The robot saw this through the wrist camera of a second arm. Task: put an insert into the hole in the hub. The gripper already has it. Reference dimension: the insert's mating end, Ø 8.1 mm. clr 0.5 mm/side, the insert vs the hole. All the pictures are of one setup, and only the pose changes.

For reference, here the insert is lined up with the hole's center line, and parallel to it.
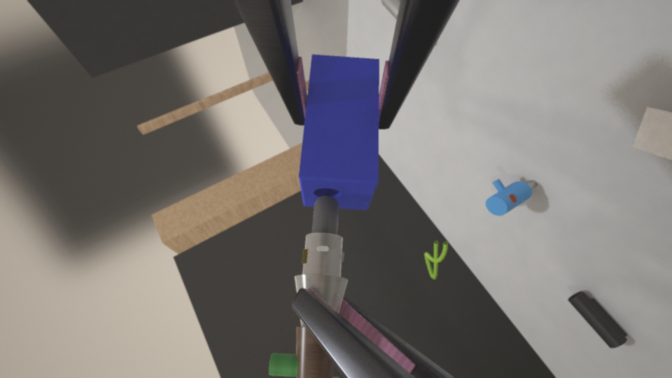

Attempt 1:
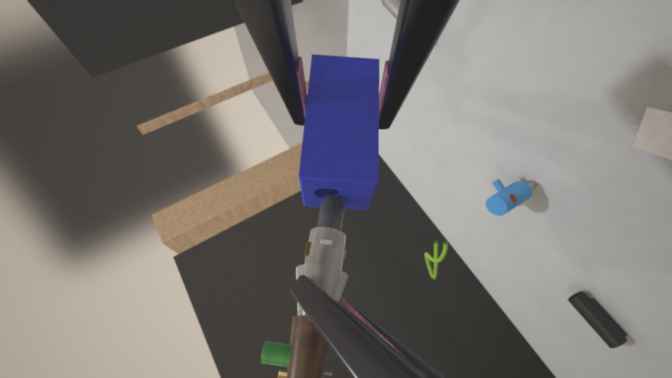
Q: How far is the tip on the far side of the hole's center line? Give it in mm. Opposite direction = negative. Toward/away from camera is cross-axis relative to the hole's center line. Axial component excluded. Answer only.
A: 3.6
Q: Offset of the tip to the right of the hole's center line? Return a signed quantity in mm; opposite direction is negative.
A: 2.3
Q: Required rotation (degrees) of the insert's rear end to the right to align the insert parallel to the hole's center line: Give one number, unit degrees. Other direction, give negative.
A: 5
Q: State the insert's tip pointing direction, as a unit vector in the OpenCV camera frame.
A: [0.14, -0.86, 0.49]
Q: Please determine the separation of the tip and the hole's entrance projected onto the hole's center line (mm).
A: 0.6 mm

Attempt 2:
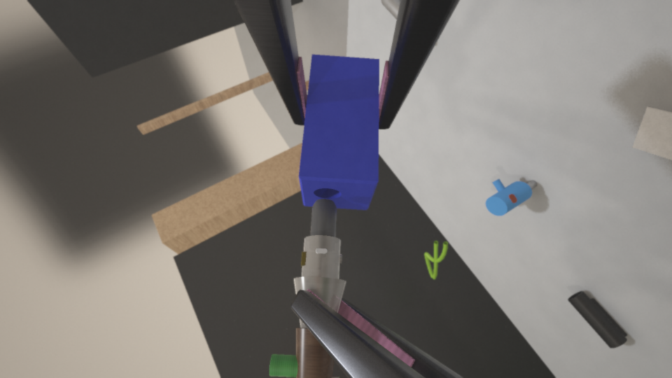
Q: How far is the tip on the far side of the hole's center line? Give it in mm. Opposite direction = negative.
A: 1.8
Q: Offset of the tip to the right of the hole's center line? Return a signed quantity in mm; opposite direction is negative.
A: -0.6
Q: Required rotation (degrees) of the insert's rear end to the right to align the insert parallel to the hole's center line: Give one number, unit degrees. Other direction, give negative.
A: -1
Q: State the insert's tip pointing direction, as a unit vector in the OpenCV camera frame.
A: [0.04, -0.93, 0.37]
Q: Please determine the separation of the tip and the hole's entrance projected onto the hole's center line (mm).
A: 2.4 mm

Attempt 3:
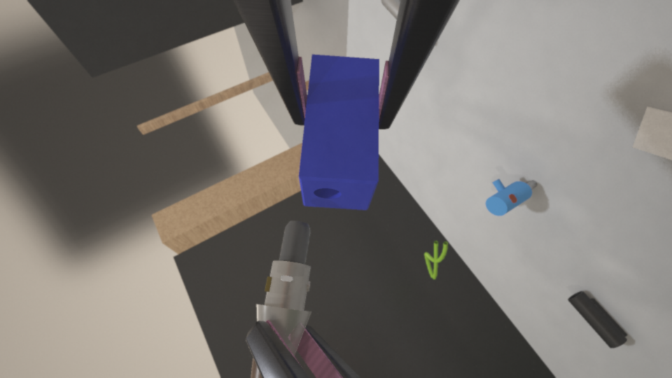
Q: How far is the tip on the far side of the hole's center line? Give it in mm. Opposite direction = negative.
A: 0.0
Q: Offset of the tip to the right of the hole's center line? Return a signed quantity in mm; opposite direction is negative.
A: -8.4
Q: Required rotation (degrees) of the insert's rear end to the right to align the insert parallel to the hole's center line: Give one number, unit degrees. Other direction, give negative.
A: 4
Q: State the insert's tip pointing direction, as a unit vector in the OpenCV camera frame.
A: [0.13, -0.93, 0.34]
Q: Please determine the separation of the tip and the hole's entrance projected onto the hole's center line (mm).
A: 11.1 mm

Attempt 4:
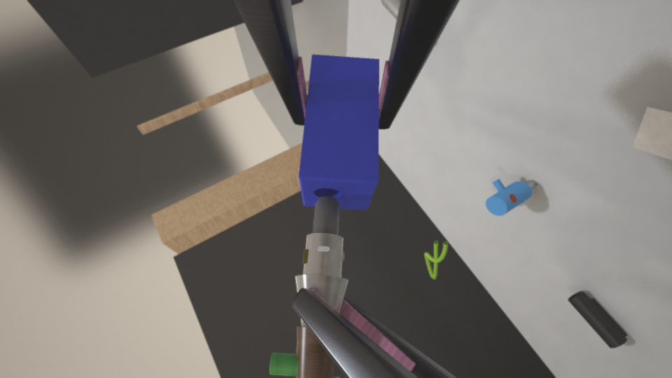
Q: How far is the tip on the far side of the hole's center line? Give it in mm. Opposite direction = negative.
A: 0.3
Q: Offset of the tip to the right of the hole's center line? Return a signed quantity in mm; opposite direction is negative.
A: 0.3
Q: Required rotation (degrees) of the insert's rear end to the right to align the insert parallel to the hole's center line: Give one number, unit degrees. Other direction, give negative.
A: 0
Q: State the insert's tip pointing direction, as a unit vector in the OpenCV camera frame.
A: [0.06, -0.93, 0.37]
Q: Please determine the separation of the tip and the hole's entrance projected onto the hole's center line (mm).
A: 2.0 mm

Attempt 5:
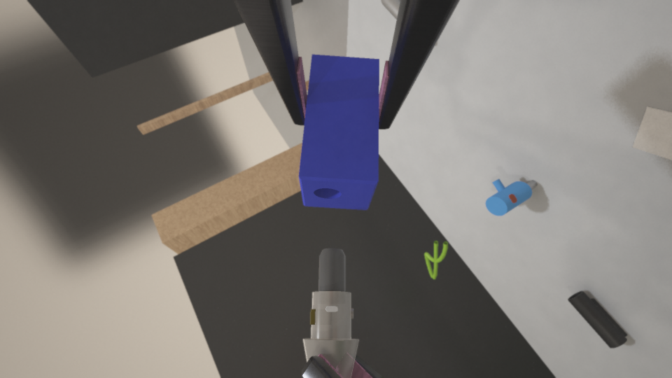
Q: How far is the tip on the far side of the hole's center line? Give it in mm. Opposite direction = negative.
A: 1.0
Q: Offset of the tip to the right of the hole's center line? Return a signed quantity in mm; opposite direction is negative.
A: 2.8
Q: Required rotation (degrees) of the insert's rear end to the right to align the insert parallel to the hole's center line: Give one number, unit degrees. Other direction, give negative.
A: -3
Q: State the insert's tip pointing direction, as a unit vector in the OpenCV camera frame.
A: [0.01, -0.93, 0.37]
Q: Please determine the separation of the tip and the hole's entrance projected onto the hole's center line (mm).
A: 18.6 mm
